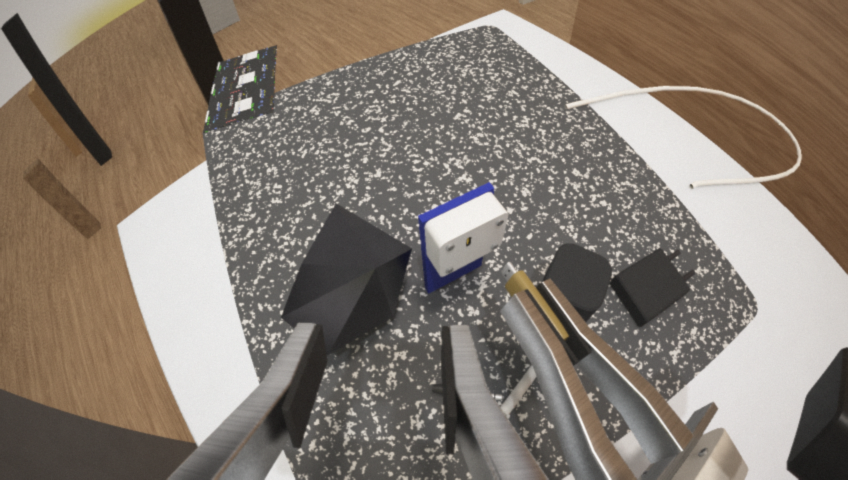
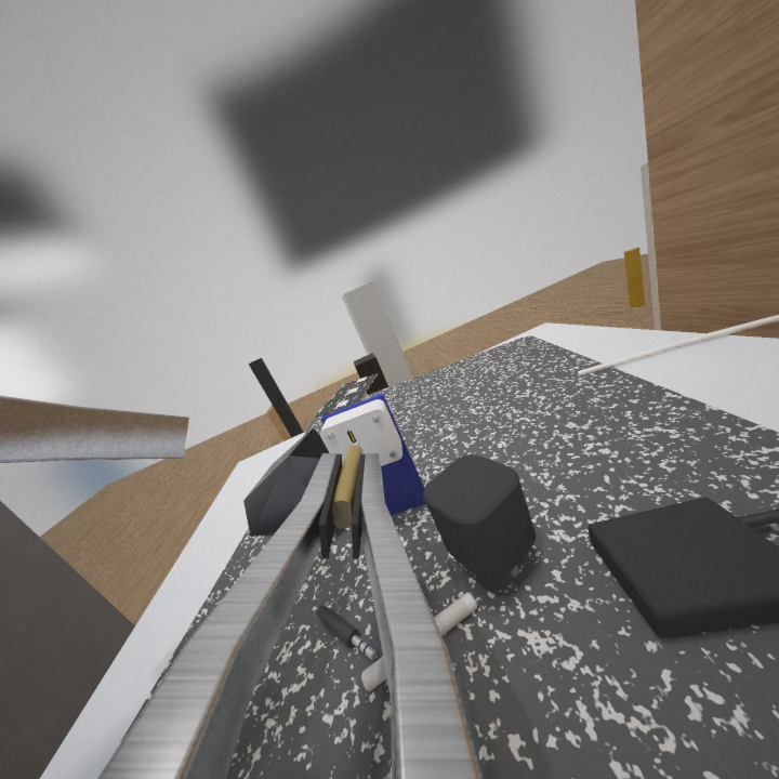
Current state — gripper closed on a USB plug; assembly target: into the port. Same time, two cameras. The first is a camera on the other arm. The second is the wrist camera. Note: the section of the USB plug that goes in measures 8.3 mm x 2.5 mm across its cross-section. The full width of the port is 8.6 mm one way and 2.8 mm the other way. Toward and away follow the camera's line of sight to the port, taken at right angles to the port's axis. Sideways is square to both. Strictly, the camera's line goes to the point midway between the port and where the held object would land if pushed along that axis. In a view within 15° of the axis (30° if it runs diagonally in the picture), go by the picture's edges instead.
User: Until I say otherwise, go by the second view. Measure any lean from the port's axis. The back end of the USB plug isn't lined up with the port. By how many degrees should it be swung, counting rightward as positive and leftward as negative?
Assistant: +2°

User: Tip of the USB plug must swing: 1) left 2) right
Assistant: 1

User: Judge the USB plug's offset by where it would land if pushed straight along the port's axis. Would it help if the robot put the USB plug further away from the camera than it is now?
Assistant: Yes

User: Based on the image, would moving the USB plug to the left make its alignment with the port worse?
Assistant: No

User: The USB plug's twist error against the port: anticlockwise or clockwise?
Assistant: The twist error is clockwise.

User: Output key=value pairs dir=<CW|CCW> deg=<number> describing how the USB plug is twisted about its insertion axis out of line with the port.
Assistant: dir=CW deg=23

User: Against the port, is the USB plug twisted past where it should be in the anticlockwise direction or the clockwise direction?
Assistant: clockwise
